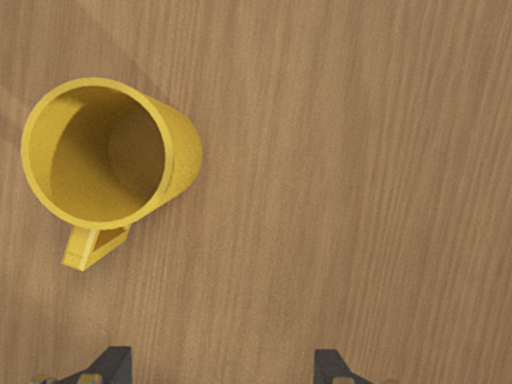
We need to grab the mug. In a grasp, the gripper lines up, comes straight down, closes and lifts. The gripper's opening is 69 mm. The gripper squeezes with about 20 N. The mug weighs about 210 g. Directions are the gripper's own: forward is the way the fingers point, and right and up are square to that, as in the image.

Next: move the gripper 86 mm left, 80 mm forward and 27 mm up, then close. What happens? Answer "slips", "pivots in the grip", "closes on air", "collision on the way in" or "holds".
holds
